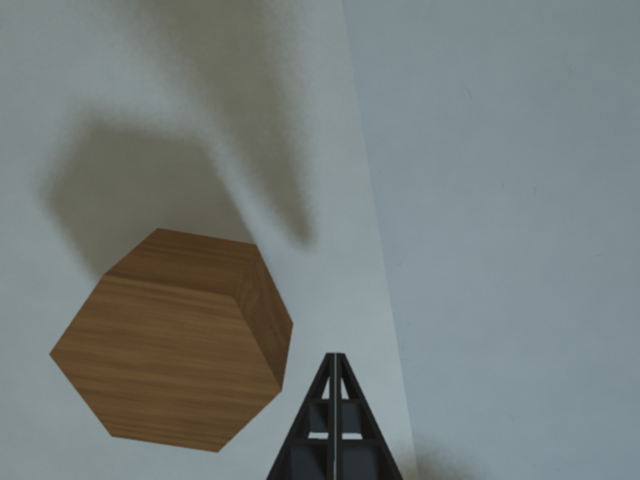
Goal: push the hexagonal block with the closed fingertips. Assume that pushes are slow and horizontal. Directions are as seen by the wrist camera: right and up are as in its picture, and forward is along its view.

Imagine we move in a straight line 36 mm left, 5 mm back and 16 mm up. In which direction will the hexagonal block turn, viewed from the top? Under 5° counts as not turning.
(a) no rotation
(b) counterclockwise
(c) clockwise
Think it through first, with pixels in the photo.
The push goes from [335, 361] to [237, 321].
In the photo, it goes mostly left.
The center of mass is at [186, 337]. Projected to the push's height, it's at [175, 357].
The push's line passes above the center of mass.
Pushing left, above the center of mass, turns it counterclockwise.
Answer: b

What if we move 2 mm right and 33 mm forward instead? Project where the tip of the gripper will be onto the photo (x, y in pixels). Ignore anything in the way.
[338, 340]

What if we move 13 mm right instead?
[369, 361]

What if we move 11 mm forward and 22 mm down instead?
[334, 409]

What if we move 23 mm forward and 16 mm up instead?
[333, 307]

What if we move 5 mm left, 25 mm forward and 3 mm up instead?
[320, 336]
